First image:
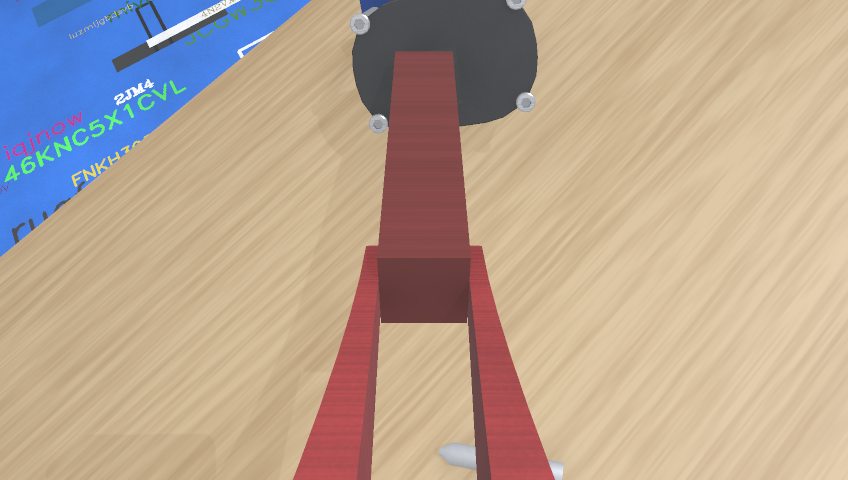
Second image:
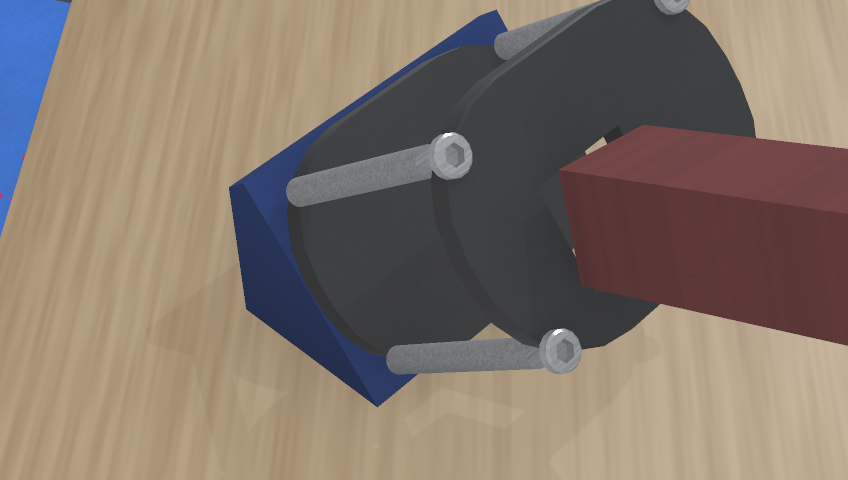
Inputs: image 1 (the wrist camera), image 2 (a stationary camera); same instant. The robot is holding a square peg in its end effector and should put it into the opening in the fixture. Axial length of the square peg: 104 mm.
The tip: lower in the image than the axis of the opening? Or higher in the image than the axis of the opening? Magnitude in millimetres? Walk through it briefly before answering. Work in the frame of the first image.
Tip at (424, 78), opening at (431, 79)
Gap along the axis ≈ 4.7 mm
Pushed straight in, it lands at (424, 75)
Its miss has a component of 3.6 px toward the top of the picture
Scale that way ≈ 2.96 px/mm
Offset = 3.6 / 2.96 = 1.2 mm
Final answer: higher, 1.2 mm
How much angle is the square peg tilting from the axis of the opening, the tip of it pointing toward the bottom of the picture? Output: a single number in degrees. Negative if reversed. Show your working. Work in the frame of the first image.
Tip at (424, 78)
50 mm back along its center line: (424, 156)
If it were straight, that would be at (416, 110)
The difference has a component of 47.7 px toward the bottom of the picture
At about 3.64 px/mm, that's 47.7 / 3.64 = 13.1 mm
Its back end leans asin(13.1 / 50) = 15° that way, so its tip points toward the top of the picture
Final answer: -15
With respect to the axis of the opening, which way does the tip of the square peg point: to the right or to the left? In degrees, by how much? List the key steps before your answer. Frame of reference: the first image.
Tip at (424, 78)
50 mm back along its center line: (424, 156)
If it were straight, that would be at (416, 110)
The difference has a component of 6.8 px to the right
At about 3.71 px/mm, that's 6.8 / 3.71 = 1.8 mm
Its back end leans asin(1.8 / 50) = 2° that way, so its tip points to the left
Final answer: left, 2 degrees
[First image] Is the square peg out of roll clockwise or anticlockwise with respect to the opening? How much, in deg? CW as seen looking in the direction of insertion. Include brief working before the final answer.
Across its tip, its midline runs from (396, 78) to (451, 78)
Matched to the opening, that would run from (396, 82) to (451, 74)
So it's rolled about 9° clockwise
Final answer: clockwise, 9 degrees
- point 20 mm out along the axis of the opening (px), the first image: (430, 90)
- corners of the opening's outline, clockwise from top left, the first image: (399, 55), (455, 46), (462, 103), (408, 111)
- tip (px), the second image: (612, 204)
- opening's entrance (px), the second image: (607, 209)
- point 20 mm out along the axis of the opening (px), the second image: (695, 194)
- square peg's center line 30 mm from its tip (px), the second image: (773, 231)
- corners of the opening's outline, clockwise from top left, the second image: (537, 188), (618, 125), (673, 229), (596, 295)
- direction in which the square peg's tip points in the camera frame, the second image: [-0.65, -0.14, 0.75]
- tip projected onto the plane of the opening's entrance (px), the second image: (593, 208)
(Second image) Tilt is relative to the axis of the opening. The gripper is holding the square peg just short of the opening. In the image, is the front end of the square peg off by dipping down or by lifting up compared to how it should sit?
up
